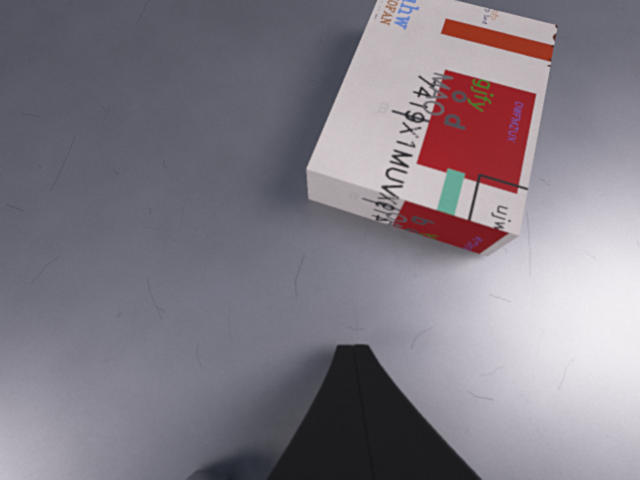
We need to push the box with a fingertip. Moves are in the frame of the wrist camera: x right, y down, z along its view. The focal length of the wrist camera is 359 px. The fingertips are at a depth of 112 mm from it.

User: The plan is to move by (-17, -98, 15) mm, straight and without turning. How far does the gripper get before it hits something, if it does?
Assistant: About 53 mm
